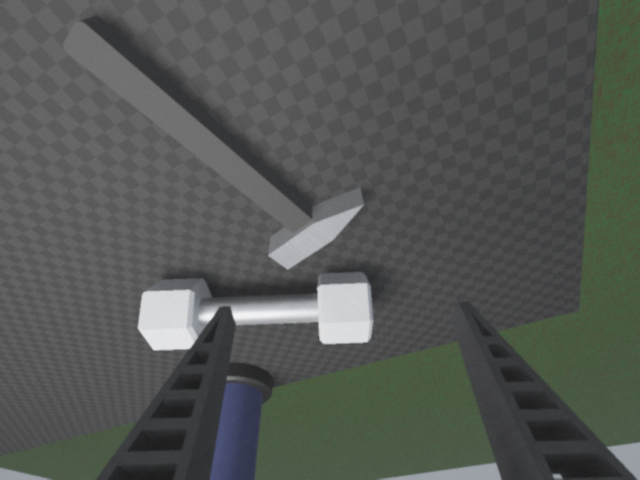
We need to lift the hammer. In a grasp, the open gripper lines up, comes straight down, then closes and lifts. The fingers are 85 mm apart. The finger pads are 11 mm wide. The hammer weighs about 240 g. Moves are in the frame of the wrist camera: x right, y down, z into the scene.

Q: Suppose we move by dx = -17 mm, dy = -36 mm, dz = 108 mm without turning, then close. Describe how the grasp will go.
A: It's held firmly, and lifts cleanly.

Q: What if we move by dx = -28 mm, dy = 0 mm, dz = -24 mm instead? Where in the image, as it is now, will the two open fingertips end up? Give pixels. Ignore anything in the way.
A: (122, 332) and (394, 326)

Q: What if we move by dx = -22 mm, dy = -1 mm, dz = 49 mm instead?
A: (215, 291) and (374, 288)

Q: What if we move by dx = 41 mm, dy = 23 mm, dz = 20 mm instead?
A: (336, 355) and (526, 351)

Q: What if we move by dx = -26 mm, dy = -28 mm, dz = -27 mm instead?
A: (122, 242) and (404, 237)

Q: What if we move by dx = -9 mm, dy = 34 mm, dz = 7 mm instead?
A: (215, 394) and (425, 389)

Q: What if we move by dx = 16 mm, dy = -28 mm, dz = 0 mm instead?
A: (276, 242) and (496, 238)

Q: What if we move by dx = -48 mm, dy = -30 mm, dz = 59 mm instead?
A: (176, 238) and (326, 235)

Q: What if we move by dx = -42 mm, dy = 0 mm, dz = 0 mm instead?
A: (123, 315) and (344, 310)
